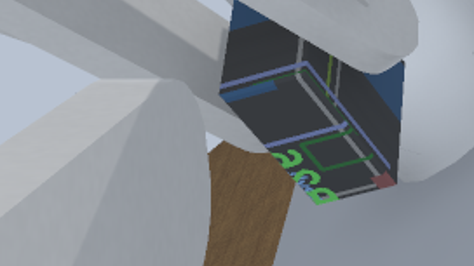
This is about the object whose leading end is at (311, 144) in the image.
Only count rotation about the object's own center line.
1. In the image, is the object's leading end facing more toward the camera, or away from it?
toward
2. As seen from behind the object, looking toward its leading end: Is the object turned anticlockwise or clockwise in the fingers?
anticlockwise
